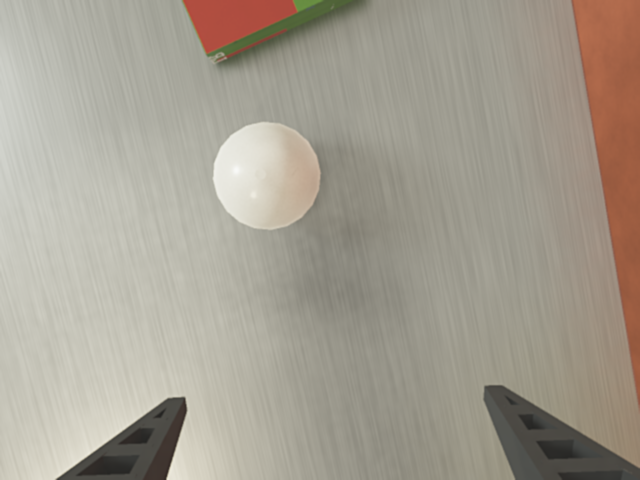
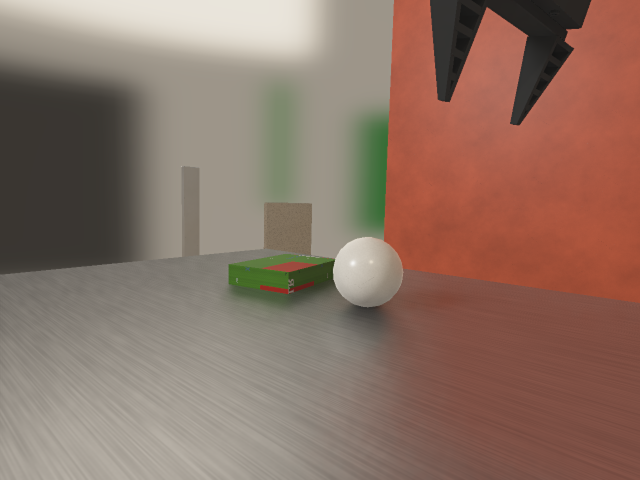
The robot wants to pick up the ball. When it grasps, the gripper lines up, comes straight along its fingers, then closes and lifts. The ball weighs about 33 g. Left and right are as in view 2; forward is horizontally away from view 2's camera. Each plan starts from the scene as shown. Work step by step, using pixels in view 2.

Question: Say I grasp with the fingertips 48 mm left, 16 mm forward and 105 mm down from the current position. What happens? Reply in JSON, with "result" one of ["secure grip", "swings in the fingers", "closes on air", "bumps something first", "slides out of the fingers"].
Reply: Open fingertips: (345, 292) and (424, 278)
Their height above the table: 18 mm
Way in: clear.
The fingers overlap it by 16 mm from their tips.
They meet a corner or a slope.
That's too steep for friction to hold.
Answer: {"result": "slides out of the fingers"}

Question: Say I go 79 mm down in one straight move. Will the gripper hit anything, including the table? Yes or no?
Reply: Path of the gripper's tip: (483, 114) to (474, 249)
Height above the table: 123 mm to 44 mm
Nothing is in the way.
Answer: No

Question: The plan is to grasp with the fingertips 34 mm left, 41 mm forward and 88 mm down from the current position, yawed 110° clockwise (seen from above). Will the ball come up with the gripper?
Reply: Open fingertips: (377, 247) and (436, 262)
Their height above the table: 35 mm
Way in: clear.
Between the pads: nothing. They close 4 mm to the side of it.
Answer: No.

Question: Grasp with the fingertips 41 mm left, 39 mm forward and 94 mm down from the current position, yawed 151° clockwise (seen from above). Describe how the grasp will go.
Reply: Open fingertips: (381, 270) and (402, 255)
Their height above the table: 30 mm
Way in: clear.
The fingers overlap it by 17 mm from their tips.
They only catch its edge, so the first finger pushes it aside.
Answer: A finger catches its edge, and pushes it aside.

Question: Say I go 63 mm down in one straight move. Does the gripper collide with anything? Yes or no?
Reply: Path of the gripper's tip: (483, 114) to (476, 223)
Height above the table: 123 mm to 60 mm
Nothing is in the way.
Answer: No

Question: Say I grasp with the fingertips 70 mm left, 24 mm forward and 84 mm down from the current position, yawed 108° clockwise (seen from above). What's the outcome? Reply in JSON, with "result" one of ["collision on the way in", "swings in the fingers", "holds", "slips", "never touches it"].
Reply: Open fingertips: (330, 243) and (385, 257)
Their height above the table: 40 mm
Way in: clear.
The fingers overlap it by 4 mm from their tips.
They meet a corner or a slope.
That's too steep for friction to hold.
Answer: {"result": "slips"}
